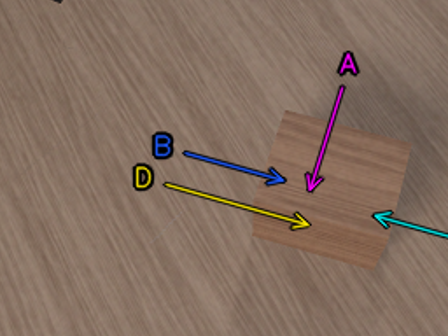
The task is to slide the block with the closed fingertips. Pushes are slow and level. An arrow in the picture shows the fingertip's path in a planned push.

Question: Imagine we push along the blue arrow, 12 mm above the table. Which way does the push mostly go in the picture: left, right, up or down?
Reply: right

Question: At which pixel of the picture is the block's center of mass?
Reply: (329, 191)

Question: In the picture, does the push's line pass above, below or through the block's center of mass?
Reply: Through it

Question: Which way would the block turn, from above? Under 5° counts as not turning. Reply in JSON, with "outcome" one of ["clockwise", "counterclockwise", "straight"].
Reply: {"outcome": "straight"}
